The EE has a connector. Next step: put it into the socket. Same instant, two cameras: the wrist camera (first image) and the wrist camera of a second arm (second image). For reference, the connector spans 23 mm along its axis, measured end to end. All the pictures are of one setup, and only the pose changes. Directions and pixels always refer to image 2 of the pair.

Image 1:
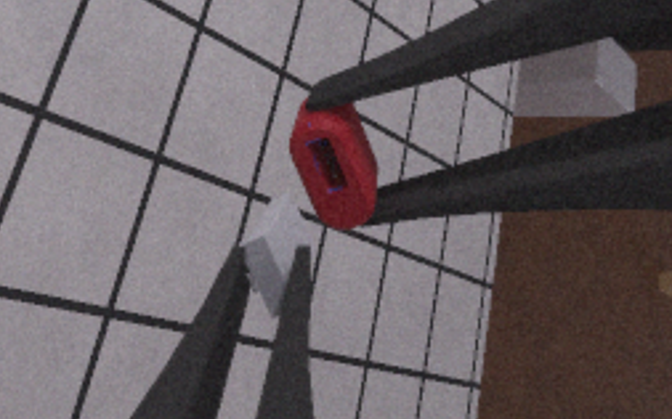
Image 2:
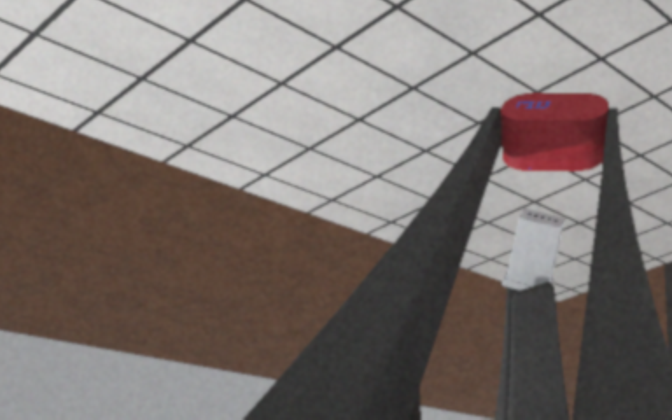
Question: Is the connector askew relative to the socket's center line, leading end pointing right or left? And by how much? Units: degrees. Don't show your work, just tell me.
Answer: Right, 12 deg
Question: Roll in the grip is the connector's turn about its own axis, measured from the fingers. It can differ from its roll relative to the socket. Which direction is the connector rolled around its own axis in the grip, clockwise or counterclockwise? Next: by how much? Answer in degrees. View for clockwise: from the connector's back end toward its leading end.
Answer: Counterclockwise, 26 deg
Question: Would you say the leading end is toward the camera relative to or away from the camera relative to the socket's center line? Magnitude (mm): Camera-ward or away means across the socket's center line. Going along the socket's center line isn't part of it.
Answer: Away, 4.7 mm
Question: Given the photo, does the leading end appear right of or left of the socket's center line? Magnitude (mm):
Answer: Left, 0.5 mm
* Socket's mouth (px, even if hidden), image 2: x=543, y=159

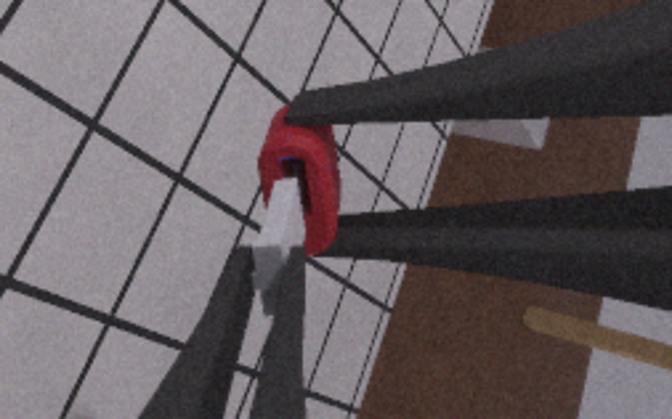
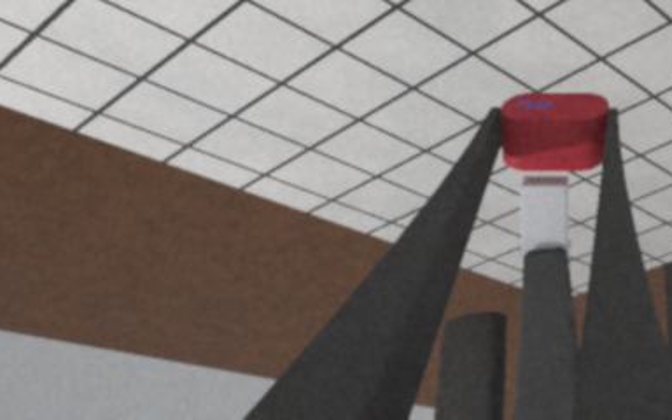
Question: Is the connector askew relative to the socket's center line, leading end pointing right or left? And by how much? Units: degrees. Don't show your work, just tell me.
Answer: 0 deg
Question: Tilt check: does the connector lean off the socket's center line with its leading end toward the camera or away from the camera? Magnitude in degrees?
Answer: 0 deg
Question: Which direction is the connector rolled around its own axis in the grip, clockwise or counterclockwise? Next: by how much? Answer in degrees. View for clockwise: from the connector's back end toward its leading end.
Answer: Counterclockwise, 8 deg
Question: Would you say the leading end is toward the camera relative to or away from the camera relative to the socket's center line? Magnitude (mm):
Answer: Away, 0.2 mm
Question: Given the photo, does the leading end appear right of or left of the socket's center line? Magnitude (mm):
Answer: Right, 0.3 mm
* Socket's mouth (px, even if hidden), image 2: x=543, y=159

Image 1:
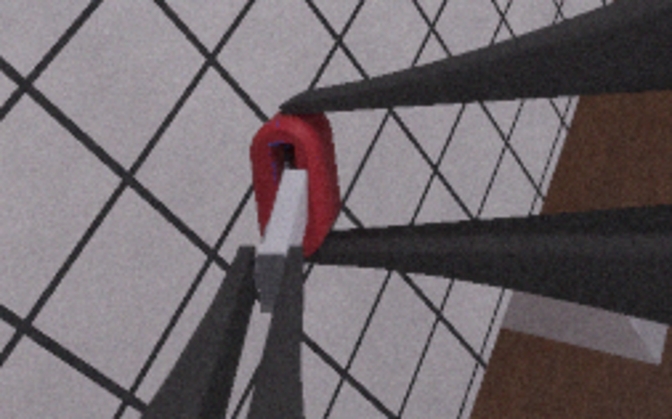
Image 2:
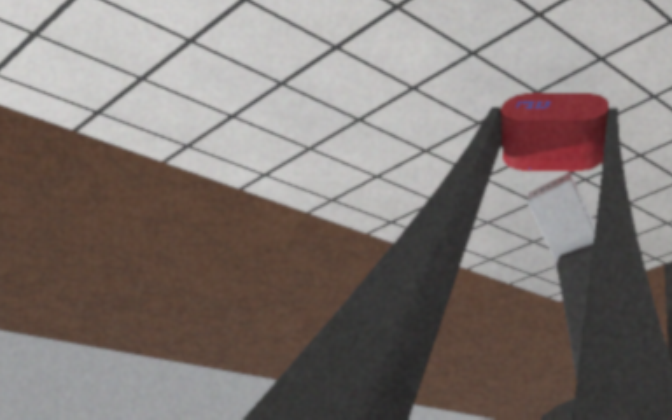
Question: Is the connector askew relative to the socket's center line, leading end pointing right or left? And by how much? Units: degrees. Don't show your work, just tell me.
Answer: Left, 22 deg
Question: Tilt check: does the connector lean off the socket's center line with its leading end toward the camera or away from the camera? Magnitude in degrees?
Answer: Away, 6 deg
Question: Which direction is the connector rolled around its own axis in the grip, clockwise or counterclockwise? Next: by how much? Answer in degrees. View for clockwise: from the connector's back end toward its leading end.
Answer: Clockwise, 1 deg
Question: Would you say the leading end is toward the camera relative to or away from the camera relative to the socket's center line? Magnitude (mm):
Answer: Toward, 3.9 mm
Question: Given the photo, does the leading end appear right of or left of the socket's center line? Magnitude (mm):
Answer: Right, 1.4 mm
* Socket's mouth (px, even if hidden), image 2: x=543, y=159
